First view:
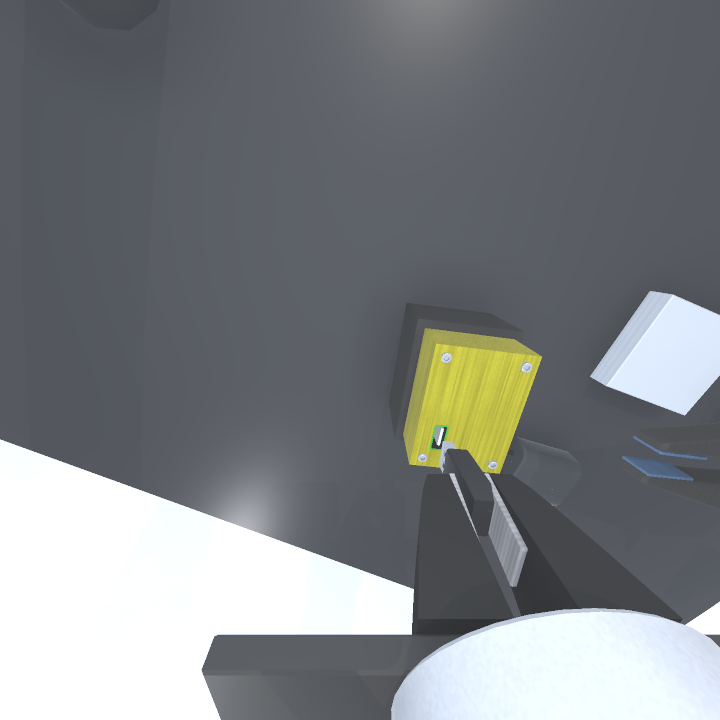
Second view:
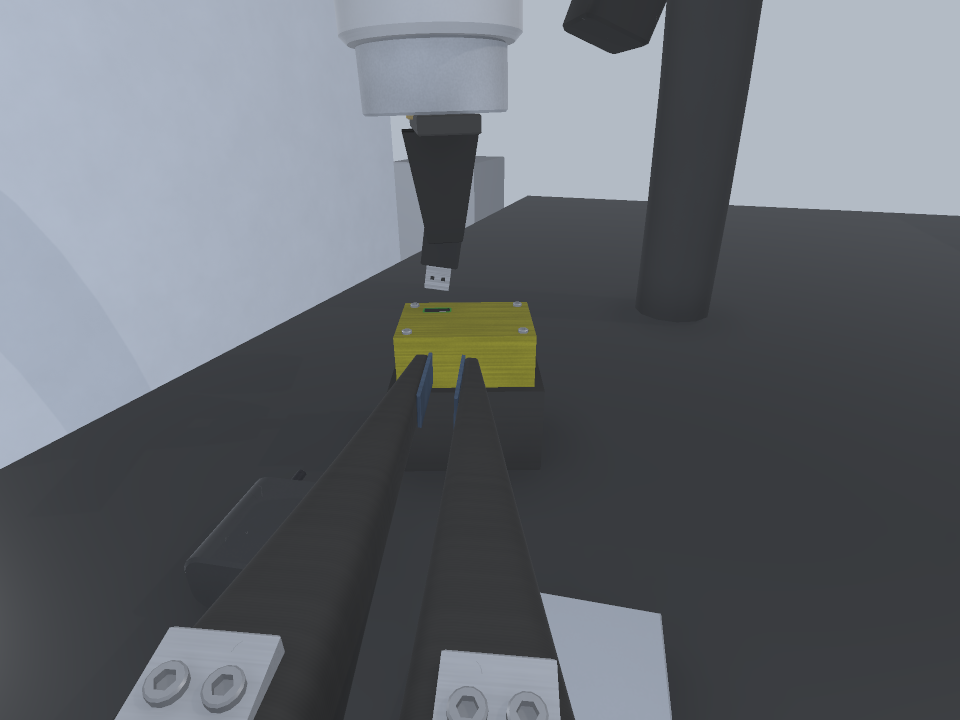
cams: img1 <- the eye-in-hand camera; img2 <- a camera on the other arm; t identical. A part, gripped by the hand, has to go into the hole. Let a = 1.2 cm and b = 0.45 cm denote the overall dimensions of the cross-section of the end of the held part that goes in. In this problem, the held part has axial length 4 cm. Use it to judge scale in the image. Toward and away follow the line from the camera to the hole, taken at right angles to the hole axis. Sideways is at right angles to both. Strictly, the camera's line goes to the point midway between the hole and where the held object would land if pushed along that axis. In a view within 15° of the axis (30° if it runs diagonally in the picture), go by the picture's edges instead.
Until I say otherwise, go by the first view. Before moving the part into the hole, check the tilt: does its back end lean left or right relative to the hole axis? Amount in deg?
right, 4°

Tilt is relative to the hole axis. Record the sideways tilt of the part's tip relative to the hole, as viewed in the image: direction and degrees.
Left, 4°

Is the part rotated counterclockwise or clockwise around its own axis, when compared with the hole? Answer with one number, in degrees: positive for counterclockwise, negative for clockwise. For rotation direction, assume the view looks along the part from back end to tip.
2

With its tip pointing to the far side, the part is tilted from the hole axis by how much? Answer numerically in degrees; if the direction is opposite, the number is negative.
8
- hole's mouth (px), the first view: (439, 437)
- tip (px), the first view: (445, 453)
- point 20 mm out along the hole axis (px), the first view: (450, 466)
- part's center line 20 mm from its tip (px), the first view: (460, 480)
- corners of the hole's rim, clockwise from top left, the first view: (436, 426), (447, 427), (441, 449), (430, 448)
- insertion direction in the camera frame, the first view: [0.00, -0.36, 0.93]
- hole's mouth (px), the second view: (437, 310)
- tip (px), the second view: (436, 288)
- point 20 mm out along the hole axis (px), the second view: (435, 271)
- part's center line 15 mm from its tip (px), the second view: (440, 258)
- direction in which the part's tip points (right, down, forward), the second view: [-0.15, 0.89, 0.42]
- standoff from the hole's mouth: 11.5 mm
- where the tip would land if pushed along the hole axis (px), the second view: (437, 310)
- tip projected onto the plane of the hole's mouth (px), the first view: (439, 437)
